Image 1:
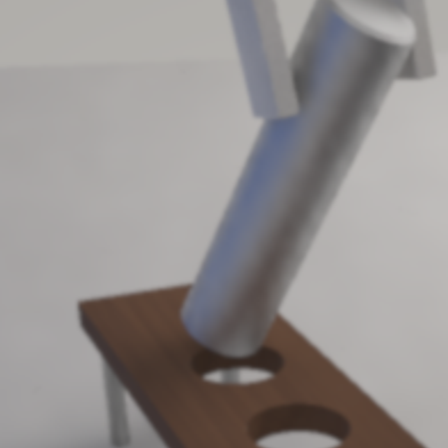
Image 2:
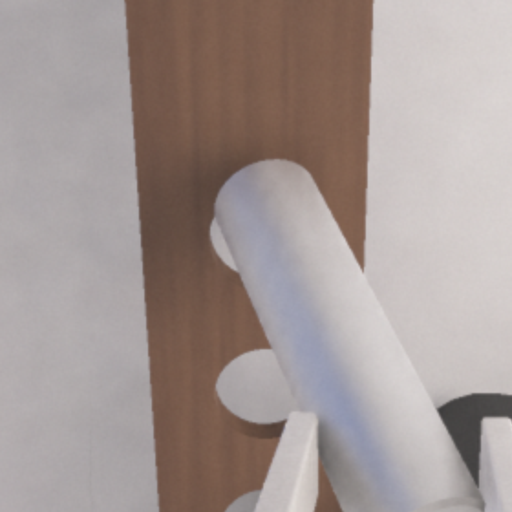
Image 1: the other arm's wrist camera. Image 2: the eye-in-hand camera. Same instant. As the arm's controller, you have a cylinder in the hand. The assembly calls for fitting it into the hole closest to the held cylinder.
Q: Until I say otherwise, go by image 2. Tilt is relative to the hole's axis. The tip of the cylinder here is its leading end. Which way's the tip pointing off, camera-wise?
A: Toward the camera.

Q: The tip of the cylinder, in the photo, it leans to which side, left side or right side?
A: left

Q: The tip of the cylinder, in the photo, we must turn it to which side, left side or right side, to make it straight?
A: right

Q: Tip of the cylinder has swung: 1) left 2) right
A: 1

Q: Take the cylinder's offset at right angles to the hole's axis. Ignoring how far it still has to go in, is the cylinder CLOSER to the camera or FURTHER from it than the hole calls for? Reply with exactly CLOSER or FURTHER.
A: CLOSER
